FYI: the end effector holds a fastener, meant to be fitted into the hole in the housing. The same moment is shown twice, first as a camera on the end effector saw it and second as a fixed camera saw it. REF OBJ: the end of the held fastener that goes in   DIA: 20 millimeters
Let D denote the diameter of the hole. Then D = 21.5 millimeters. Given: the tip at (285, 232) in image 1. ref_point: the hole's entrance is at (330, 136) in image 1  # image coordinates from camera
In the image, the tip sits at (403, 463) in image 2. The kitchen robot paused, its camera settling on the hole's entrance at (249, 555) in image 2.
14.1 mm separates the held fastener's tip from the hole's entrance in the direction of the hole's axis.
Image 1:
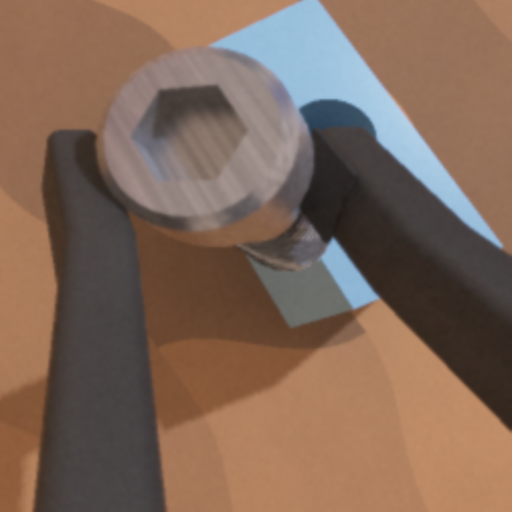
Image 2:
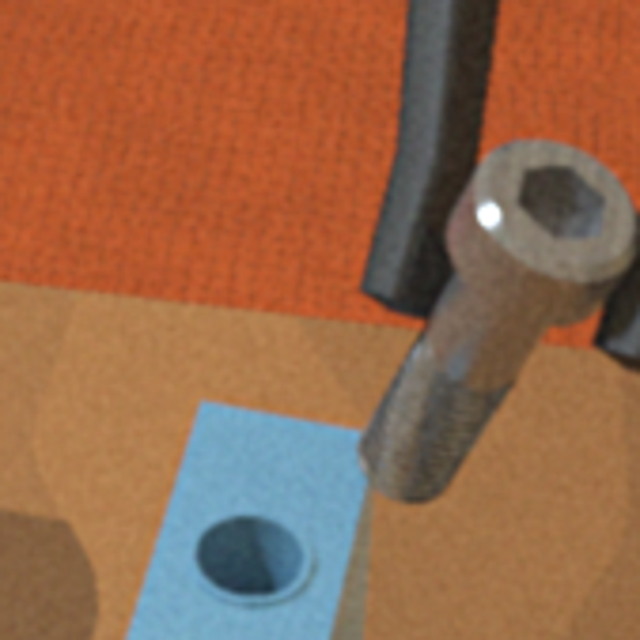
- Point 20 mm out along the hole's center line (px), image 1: (351, 113)
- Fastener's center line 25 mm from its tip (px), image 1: (265, 212)
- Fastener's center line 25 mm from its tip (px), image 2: (444, 395)
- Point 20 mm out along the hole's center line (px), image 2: (253, 482)
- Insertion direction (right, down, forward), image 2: [0.02, 0.86, 0.52]
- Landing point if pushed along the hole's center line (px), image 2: (399, 514)
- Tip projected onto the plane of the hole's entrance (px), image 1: (275, 241)
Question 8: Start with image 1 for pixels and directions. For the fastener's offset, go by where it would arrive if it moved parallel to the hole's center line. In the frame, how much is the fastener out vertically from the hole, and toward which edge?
27.4 mm, toward the bottom edge
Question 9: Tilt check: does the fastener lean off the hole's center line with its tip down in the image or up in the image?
Down
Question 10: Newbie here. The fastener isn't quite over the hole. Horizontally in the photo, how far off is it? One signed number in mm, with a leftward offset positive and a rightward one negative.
+17.4 mm
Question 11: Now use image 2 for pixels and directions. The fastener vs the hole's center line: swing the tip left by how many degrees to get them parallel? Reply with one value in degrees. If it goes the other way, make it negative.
-15
